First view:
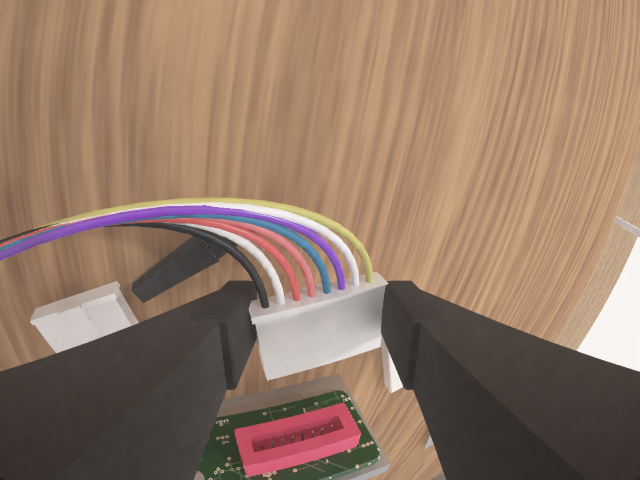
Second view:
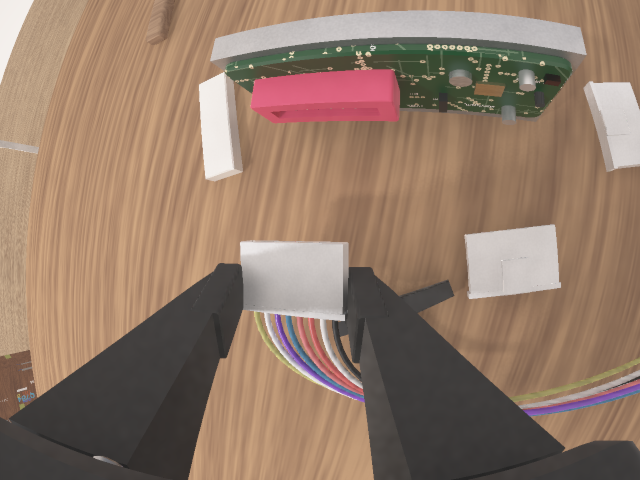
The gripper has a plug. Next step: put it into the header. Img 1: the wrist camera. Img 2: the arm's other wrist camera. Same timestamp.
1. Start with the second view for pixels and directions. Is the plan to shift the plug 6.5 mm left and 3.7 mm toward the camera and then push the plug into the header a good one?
No. That move goes the wrong way. Swing the plug's back end 6° left, pivoting on its leading end. Move the plug 6.5 mm right and 3.7 mm toward the camera. Then guide it straight in.
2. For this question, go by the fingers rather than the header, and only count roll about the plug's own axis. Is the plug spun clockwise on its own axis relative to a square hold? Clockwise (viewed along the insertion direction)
No
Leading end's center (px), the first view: [322, 357]
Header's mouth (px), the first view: [297, 433]
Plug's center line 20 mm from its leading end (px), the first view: [320, 306]
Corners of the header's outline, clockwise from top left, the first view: [249, 437], [337, 414], [344, 428], [254, 452]
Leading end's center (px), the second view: [292, 241]
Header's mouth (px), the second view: [324, 112]
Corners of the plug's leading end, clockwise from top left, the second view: [240, 241], [250, 240], [348, 242], [342, 243]
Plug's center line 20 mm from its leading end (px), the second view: [293, 300]
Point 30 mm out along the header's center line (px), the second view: [315, 201]
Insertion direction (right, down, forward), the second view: [0.09, -1.00, -0.04]
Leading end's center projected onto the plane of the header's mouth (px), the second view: [304, 114]
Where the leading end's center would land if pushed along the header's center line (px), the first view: [314, 427]
